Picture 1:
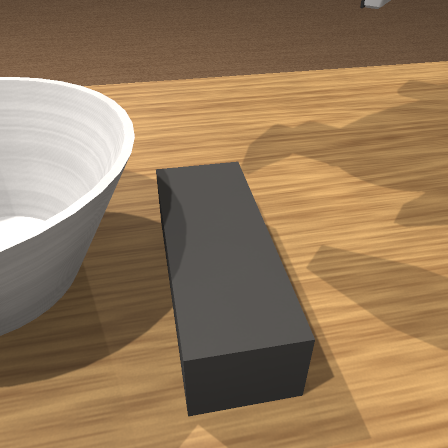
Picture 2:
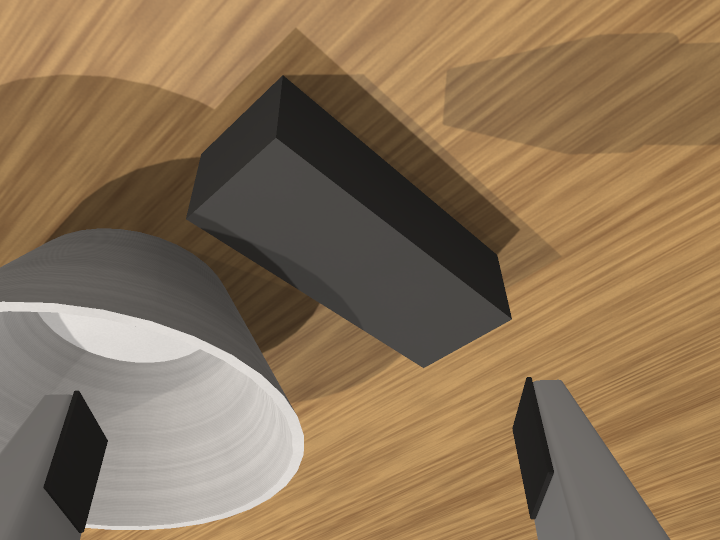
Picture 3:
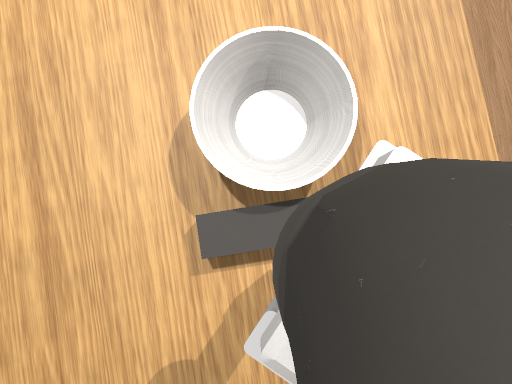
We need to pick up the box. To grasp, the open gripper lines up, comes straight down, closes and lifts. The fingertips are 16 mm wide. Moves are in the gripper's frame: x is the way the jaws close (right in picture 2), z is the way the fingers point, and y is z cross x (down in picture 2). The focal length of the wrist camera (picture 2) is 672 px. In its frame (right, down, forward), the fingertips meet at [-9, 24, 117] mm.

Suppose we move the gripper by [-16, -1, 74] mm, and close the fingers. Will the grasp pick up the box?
No.

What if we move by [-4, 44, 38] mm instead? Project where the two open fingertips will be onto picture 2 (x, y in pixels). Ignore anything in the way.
[167, 379] and [451, 371]

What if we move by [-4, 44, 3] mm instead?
[139, 509] and [466, 499]

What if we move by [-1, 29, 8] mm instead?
[139, 456] and [485, 445]

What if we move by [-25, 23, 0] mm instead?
[6, 481] and [377, 470]

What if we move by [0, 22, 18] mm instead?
[146, 399] and [488, 389]
